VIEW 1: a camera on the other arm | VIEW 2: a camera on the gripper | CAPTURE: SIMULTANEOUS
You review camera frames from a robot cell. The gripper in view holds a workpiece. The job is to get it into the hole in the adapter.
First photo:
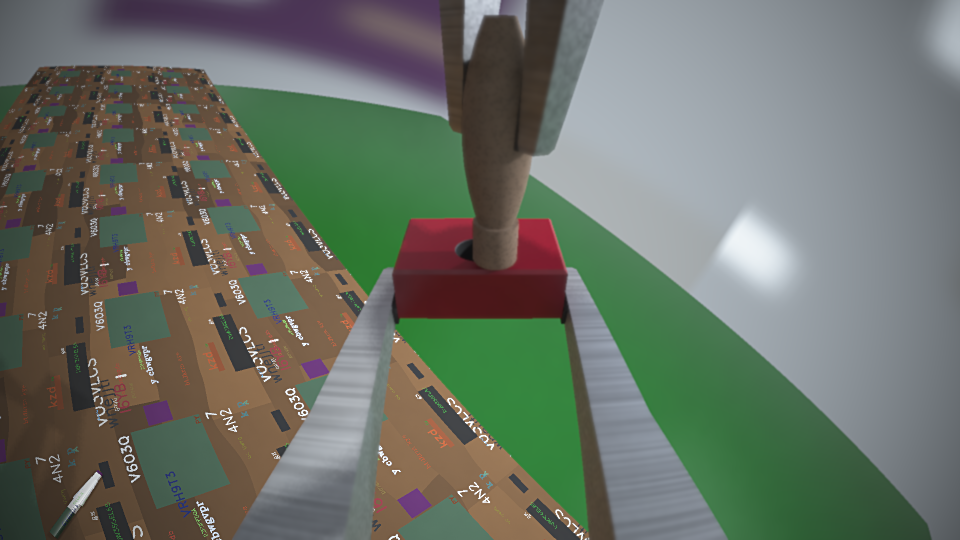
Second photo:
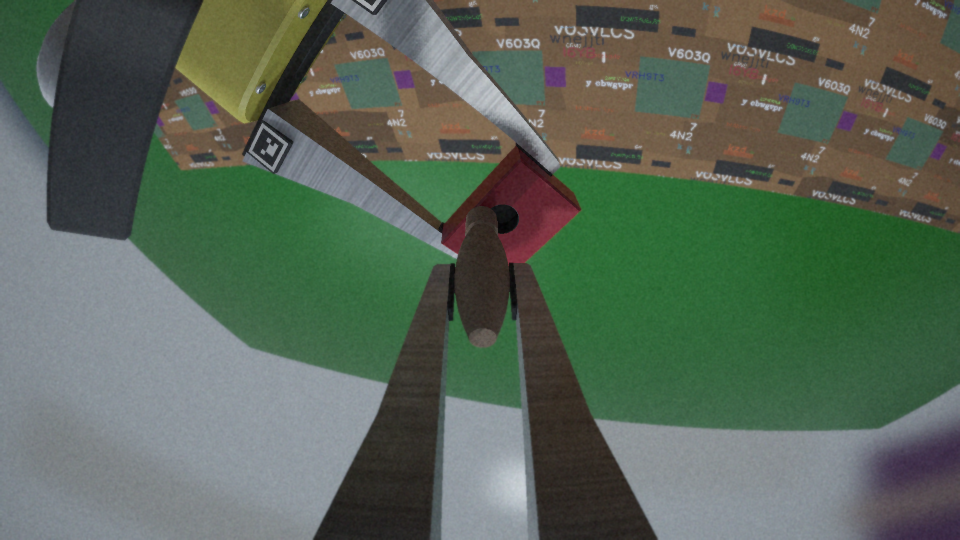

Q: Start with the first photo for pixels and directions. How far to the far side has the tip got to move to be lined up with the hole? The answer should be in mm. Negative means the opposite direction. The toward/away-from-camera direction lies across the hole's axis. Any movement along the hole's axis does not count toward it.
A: +6

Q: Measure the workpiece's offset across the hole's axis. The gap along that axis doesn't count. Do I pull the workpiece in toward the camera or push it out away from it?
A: Push it out away from the camera, 6 mm.

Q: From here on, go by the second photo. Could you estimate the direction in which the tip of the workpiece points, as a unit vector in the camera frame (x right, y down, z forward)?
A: [0.00, -0.59, 0.80]

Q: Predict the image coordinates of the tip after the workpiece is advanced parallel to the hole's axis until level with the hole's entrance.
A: (481,217)

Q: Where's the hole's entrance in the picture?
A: (502,219)

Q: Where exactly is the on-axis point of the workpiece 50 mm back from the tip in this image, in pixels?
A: (482,309)

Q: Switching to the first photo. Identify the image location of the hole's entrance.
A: (477,249)

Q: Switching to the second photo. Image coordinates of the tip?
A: (481,219)

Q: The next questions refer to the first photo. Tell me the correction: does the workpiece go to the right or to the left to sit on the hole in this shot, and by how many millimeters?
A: To the left, 5 millimeters

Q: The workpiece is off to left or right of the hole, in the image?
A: Right

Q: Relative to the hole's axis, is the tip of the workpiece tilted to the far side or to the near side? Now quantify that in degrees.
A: 0°

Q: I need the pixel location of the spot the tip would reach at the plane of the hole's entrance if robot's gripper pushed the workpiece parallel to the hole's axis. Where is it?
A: (494,261)

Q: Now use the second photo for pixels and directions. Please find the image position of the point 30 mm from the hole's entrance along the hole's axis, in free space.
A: (506,265)

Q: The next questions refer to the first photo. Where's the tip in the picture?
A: (494,258)

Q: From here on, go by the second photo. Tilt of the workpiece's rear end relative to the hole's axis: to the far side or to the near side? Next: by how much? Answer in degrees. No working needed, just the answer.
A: Far side, 1°
